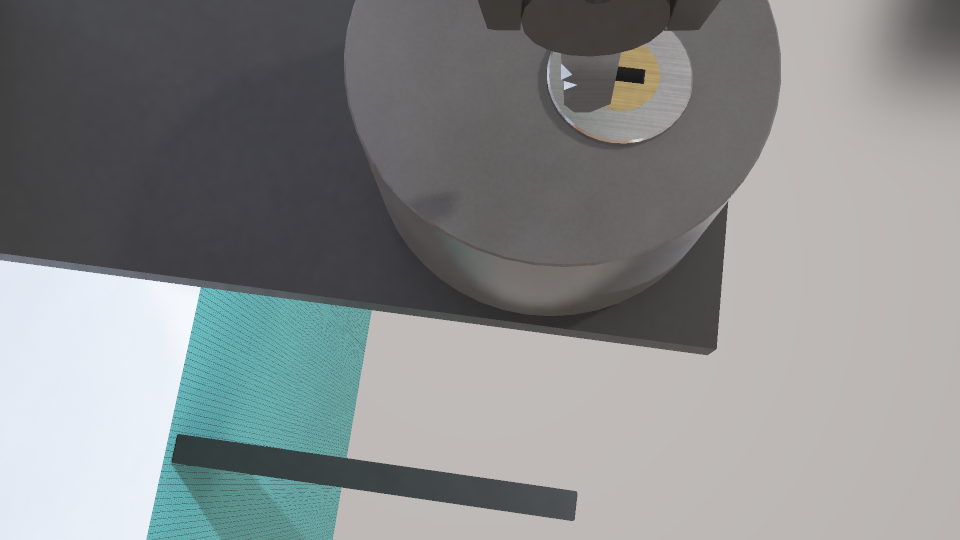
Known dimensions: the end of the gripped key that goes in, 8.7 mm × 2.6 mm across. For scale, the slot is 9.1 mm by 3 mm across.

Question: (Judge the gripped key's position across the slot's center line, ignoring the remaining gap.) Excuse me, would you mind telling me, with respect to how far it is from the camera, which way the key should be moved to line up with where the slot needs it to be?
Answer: Farther from the camera
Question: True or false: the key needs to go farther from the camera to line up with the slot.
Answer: True
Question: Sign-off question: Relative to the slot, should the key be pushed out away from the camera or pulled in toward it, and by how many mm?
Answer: Out away from the camera, 15.4 mm
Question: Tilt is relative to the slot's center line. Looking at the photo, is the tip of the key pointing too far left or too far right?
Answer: It's pointing too far right.
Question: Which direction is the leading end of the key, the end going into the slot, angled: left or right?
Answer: right
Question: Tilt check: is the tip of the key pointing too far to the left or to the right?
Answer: right
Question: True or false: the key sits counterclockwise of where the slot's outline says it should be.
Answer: True.
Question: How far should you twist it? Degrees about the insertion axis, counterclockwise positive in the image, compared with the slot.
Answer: -7
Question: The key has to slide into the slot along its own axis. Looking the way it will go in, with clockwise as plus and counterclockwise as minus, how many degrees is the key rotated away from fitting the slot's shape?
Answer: -7°
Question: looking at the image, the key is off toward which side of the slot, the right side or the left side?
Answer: the left side
